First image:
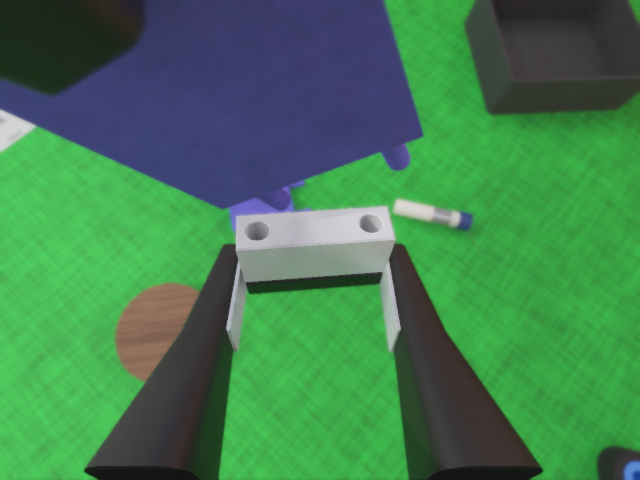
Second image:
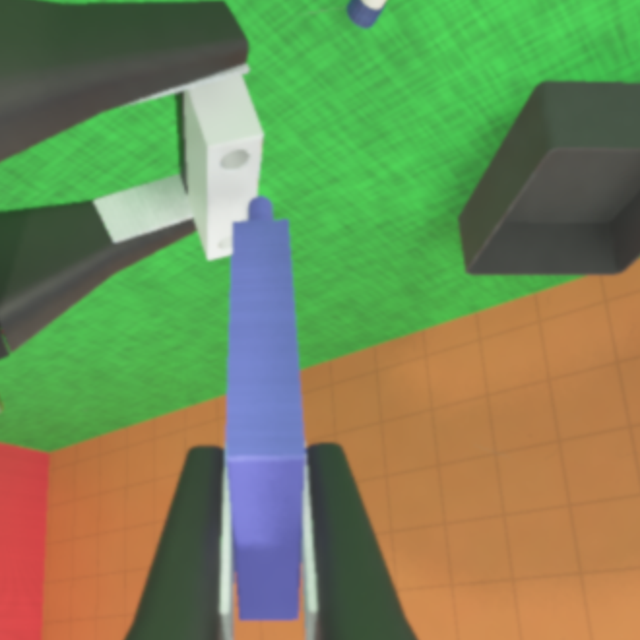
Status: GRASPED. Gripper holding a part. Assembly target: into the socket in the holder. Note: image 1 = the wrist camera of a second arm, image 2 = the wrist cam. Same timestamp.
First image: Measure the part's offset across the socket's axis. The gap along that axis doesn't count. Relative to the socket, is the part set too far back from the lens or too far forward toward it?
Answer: Too far back from the lens, 3 mm.
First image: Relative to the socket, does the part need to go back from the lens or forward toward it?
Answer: Forward toward the lens, 3 mm.
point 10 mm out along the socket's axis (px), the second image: (248, 250)
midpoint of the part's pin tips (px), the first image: (337, 182)
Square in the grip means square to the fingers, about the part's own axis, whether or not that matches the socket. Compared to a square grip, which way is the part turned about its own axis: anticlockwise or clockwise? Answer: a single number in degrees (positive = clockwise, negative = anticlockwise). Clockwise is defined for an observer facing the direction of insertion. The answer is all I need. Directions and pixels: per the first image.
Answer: 0
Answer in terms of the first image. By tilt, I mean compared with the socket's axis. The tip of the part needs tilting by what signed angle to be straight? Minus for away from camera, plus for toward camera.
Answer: +23°
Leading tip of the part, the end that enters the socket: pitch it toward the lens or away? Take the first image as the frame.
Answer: Toward the lens
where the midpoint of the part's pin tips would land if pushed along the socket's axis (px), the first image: (334, 216)
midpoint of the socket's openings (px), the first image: (314, 226)
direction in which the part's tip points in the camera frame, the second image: [-0.01, -0.73, 0.68]
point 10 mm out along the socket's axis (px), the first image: (315, 197)
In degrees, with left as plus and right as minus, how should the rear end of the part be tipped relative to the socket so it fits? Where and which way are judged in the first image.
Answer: -23°
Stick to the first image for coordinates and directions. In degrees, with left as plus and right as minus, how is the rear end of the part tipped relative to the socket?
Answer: +23°
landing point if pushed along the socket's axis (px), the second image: (243, 217)
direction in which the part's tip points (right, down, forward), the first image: [0.40, 0.19, 0.90]
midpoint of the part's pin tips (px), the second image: (261, 267)
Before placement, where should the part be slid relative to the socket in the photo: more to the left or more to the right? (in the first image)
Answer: It should be slid more to the left.
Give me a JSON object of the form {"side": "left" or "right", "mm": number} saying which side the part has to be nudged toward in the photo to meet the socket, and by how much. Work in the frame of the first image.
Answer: {"side": "left", "mm": 4}
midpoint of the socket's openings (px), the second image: (232, 205)
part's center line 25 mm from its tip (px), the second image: (263, 351)
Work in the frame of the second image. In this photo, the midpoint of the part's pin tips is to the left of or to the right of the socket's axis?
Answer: right
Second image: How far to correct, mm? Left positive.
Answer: 1 mm
